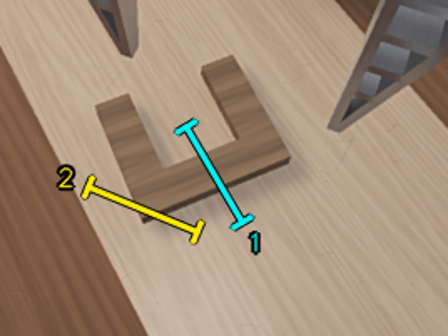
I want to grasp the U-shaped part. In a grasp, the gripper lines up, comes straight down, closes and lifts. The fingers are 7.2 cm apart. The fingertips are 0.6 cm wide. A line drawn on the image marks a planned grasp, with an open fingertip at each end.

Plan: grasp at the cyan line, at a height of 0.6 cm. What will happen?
It's held firmly, and lifts cleanly.
